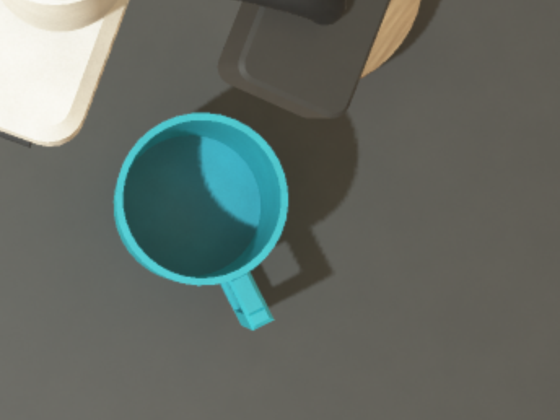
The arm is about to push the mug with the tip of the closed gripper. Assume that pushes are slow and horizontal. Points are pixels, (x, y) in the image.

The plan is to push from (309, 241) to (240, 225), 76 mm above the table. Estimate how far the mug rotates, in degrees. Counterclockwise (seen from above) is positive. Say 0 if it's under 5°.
0
